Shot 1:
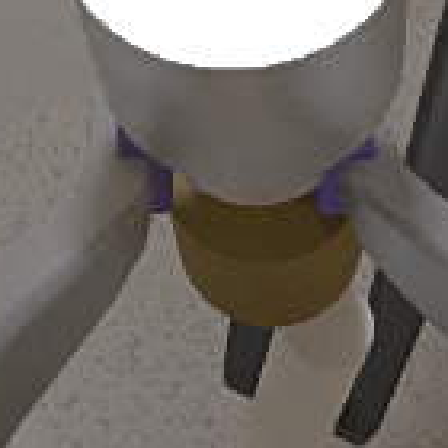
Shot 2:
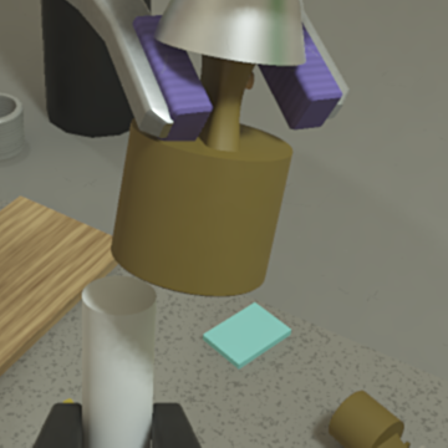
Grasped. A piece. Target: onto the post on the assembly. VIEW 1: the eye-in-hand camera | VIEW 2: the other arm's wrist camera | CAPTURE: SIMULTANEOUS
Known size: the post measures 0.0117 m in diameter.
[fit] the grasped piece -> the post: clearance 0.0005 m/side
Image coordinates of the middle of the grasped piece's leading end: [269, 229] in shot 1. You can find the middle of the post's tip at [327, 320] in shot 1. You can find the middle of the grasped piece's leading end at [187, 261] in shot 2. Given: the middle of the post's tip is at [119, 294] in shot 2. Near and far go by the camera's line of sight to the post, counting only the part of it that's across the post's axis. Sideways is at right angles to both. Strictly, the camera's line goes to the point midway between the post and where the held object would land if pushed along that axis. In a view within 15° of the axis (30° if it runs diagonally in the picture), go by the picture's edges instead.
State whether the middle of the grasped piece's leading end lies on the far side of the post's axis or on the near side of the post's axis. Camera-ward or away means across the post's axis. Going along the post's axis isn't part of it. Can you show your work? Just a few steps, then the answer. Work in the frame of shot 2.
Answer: Shot 2: leading end at [187, 261], post at [119, 294]
Shot 1: leading end at [269, 229], post at [327, 320]
Let g be the gap along the axis, d the offset away from shot 2's camera, and s the offset to the right in shot 2
s ≈ 10.3 mm
In shot 2 it looks 5.0 mm out along the axis: 0.85 g + 0.53 d - 0.02 s = 5.0
In shot 1 it looks 6.3 mm out along the axis: 0.4 g - 0.92 d - 0.02 s = 6.3
Solving: g = 8.3 mm, d = -3.5 mm
=> Near side

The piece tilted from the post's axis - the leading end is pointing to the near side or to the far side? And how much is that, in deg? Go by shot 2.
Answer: Near side, 7°

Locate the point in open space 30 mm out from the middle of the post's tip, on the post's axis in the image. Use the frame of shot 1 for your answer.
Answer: [368, 208]

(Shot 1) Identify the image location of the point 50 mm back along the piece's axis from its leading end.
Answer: [245, 19]

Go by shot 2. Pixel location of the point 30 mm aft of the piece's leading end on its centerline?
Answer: [224, 65]

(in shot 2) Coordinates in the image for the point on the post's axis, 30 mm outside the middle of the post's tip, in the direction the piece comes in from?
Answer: [122, 115]

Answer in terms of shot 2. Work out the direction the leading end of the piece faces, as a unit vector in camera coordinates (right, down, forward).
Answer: [-0.15, 0.95, 0.27]

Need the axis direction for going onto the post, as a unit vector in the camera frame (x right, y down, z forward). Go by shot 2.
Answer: [-0.01, 0.93, 0.37]

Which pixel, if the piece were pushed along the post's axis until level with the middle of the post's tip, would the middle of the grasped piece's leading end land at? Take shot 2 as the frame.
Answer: [184, 309]

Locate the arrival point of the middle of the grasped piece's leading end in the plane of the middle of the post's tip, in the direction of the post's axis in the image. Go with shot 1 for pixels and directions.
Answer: [261, 259]
